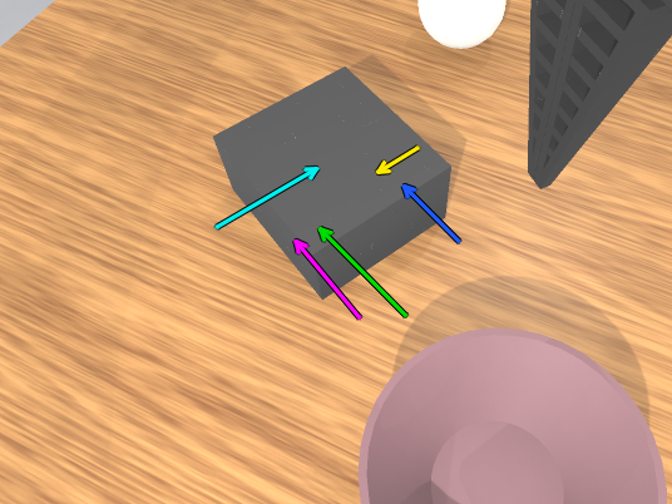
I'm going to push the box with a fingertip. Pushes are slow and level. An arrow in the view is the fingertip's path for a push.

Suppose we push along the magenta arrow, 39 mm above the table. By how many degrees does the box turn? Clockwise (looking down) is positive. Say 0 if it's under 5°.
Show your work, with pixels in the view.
The push goes from (359, 317) to (296, 241).
In the view, it goes mostly up.
The center of mass is at (334, 178). Projected to the push's height, it's at (331, 161).
The push's line passes left of the center of mass.
Pushing up, left of the center of mass, turns it clockwise.
Answer: 13
